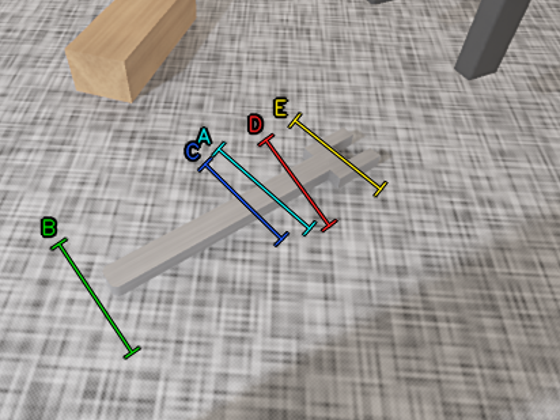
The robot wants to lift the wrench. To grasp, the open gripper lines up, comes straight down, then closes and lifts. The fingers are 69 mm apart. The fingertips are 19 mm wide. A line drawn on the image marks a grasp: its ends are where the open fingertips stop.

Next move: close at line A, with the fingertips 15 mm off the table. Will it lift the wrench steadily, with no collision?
No
